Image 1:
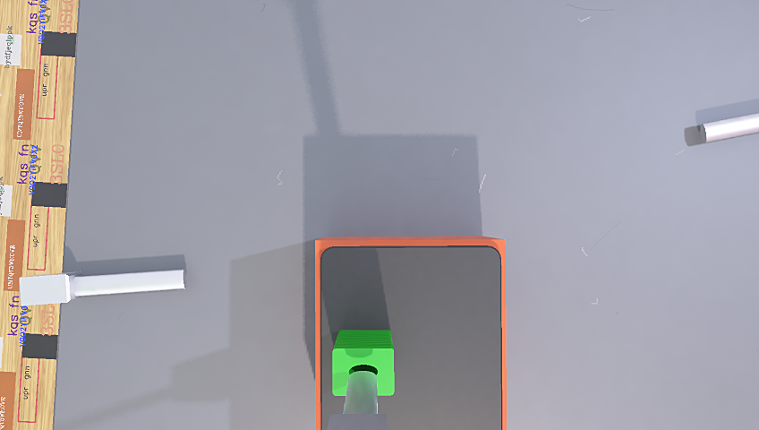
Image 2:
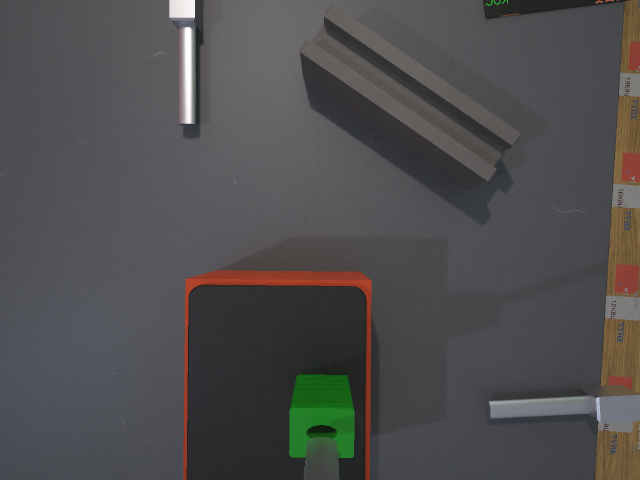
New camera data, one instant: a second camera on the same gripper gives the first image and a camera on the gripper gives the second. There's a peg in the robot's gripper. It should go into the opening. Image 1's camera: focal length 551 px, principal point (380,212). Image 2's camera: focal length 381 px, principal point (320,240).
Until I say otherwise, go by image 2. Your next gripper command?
It's lined up and straight, so push it straight in.
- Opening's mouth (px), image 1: (363,372)
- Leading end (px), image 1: (362,377)
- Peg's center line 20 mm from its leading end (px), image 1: (361,396)
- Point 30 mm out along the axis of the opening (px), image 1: (361,400)
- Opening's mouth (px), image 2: (321,432)
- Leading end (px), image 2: (321,443)
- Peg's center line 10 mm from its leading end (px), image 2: (321,462)
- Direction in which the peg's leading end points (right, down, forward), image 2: [0.01, 0.01, 1.00]
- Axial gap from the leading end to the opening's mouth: 6.8 mm
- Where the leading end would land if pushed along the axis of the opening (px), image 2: (322,433)
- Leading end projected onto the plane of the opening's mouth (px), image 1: (363,371)
